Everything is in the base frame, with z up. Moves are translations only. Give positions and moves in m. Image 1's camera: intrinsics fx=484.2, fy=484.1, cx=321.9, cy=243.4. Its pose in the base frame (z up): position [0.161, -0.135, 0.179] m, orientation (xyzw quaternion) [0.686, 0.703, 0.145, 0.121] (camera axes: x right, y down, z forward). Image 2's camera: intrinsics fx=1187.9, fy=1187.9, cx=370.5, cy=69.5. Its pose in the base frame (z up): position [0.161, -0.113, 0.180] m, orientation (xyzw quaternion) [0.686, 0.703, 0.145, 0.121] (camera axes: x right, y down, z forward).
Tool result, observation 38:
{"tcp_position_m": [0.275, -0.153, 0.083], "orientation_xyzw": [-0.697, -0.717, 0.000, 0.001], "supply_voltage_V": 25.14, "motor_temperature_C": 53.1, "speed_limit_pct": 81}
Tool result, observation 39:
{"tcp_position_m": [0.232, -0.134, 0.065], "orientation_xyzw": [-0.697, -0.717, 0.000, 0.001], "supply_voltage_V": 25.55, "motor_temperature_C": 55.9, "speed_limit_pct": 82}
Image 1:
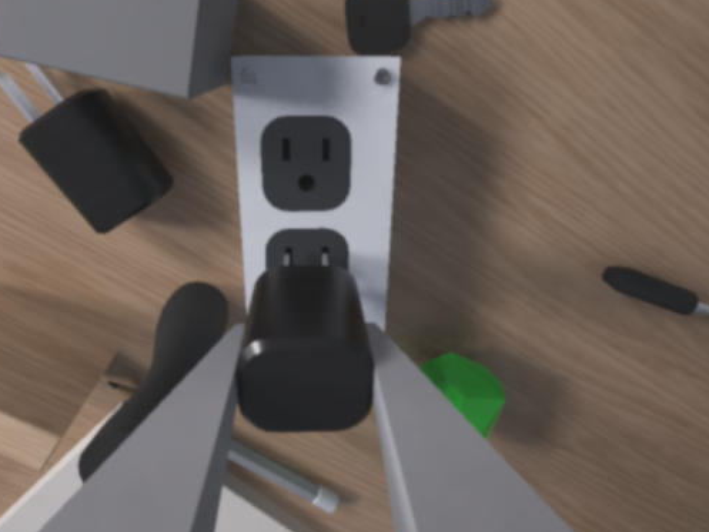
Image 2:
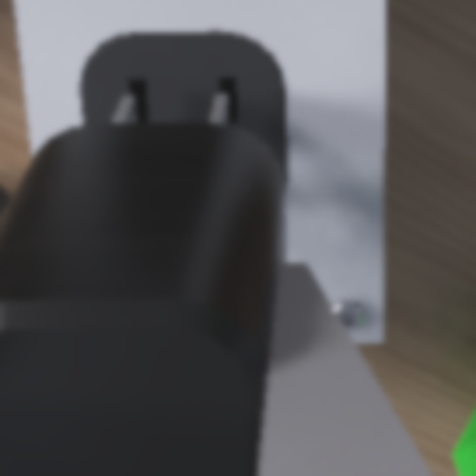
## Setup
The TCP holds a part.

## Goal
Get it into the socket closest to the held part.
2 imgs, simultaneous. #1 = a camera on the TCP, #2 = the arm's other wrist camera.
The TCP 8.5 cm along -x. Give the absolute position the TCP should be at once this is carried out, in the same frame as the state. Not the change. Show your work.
Now at [0.232, -0.134, 0.065]
Move by [-0.085, 0.000, 0.000]
x: 0.232 - 0.085 = 0.147
y: -0.134 + 0.000 = -0.134
z: 0.065 + 0.000 = 0.065
Answer: [0.147, -0.134, 0.065]
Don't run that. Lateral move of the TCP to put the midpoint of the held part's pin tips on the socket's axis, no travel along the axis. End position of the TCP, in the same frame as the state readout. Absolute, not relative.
[0.232, -0.134, 0.065]
